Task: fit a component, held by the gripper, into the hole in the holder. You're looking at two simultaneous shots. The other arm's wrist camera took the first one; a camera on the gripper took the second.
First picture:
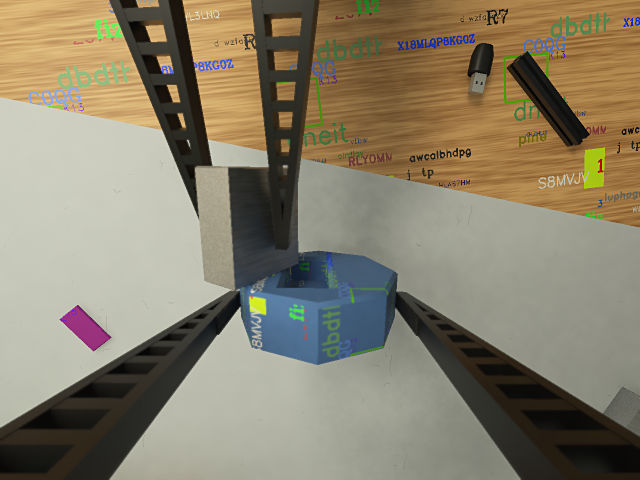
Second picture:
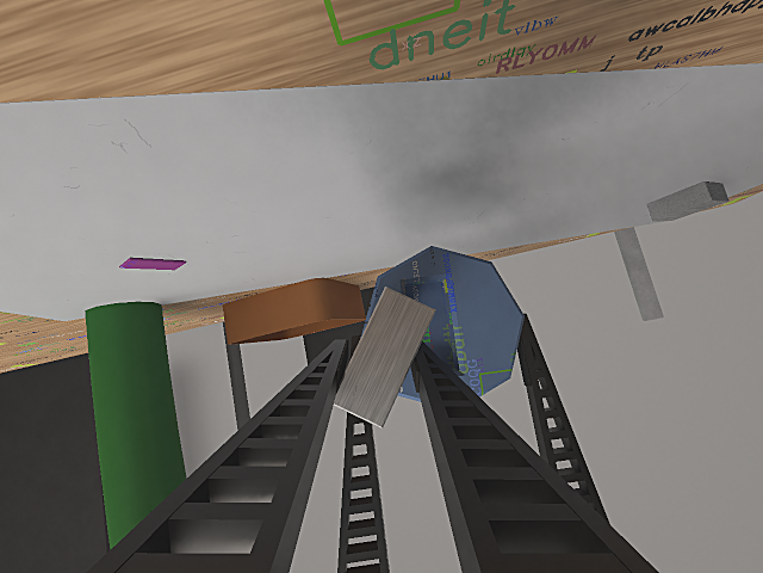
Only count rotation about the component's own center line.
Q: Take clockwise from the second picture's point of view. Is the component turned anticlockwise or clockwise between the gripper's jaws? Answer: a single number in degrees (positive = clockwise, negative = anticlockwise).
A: +24.6

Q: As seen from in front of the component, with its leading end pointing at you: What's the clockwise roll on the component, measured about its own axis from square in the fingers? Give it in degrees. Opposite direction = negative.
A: -24.6

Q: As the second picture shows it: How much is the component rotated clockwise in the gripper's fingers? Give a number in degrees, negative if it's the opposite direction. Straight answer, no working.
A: +24.6
